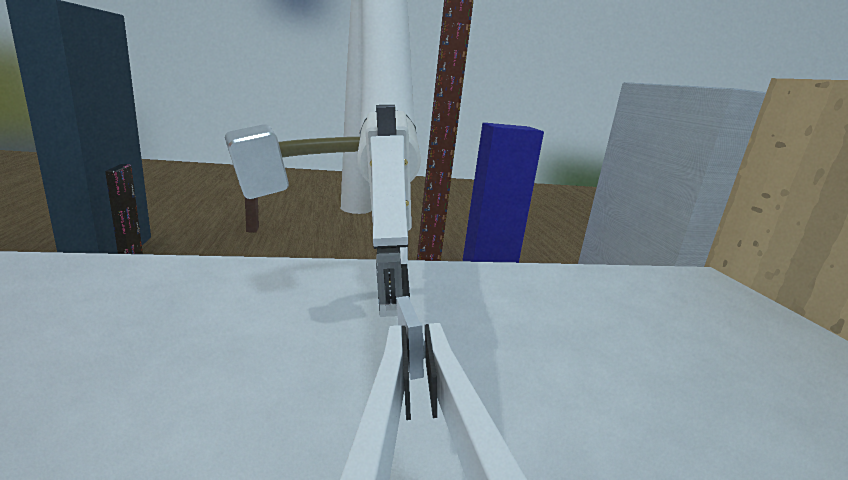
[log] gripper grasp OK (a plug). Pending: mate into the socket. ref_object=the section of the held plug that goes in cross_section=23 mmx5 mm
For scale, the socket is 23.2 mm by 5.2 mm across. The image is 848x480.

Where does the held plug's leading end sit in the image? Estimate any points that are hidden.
(403, 319)

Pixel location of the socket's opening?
(390, 290)

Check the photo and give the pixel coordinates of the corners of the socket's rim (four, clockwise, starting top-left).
(383, 268), (394, 268), (396, 310), (386, 310)

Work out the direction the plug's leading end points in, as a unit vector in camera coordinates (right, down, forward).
[-0.24, -0.36, 0.90]

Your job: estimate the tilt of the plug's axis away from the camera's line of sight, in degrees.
34

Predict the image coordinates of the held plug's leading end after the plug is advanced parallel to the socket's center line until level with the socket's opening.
(401, 290)

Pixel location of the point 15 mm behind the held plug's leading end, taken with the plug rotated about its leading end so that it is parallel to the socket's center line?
(404, 339)

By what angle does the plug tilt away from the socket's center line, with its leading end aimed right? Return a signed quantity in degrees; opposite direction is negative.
-10

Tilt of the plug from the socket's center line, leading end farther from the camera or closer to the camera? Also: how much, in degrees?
1 deg closer

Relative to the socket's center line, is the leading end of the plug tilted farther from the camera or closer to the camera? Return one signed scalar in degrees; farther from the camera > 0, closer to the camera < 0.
-1

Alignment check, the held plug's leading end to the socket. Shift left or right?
Left

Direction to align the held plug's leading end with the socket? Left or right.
Left
